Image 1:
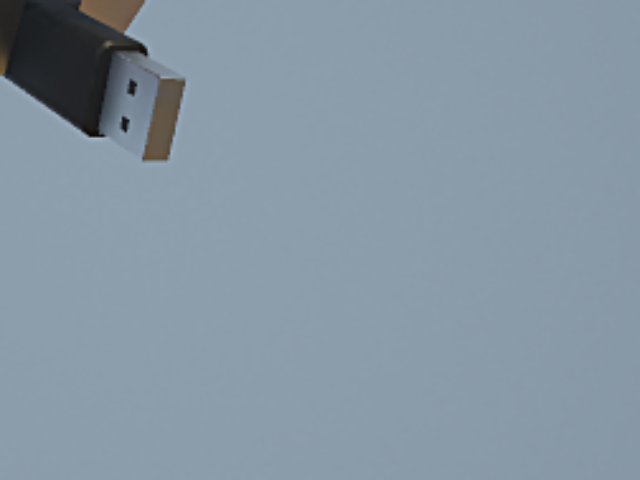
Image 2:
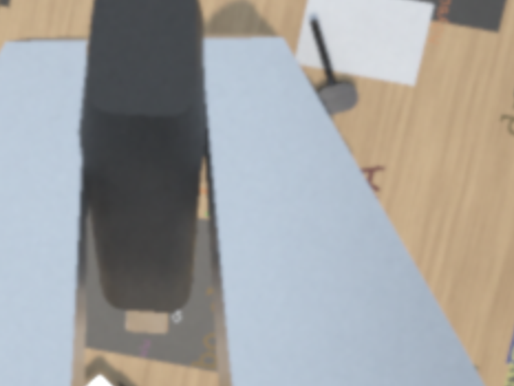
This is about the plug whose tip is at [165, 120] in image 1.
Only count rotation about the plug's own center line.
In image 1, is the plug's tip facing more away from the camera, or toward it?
toward
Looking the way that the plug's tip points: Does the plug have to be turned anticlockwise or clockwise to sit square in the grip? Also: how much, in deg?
anticlockwise, 4 degrees
